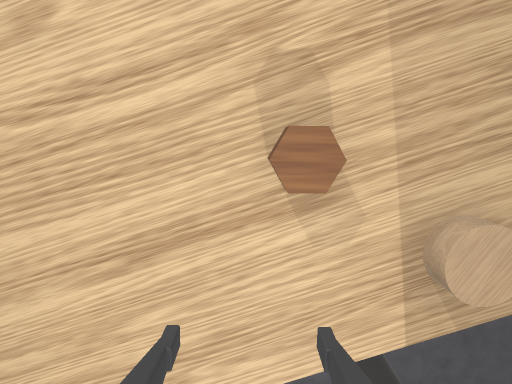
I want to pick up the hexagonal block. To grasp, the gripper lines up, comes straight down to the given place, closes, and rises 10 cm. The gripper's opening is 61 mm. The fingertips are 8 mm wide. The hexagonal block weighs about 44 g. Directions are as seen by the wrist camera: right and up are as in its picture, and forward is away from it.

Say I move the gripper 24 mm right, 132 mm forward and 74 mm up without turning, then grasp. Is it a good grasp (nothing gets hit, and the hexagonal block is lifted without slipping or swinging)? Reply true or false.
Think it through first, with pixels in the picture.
Open fingertips: [244, 180] and [316, 181]
Their height above the table: 9 mm
Way in: a finger hits the hexagonal block at [329, 179].
Answer: false
